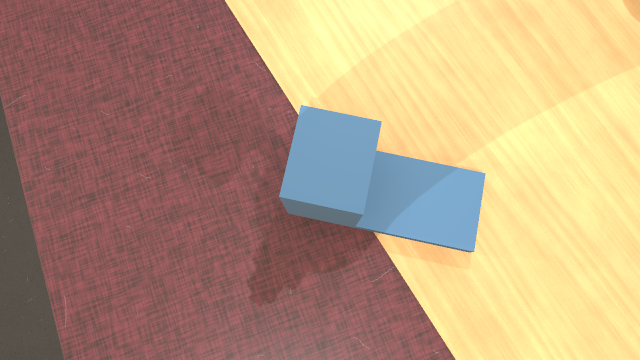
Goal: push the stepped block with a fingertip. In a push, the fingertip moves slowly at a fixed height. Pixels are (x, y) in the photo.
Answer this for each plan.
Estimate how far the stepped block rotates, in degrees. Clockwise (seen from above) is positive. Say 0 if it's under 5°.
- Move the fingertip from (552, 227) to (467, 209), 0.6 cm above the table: 0
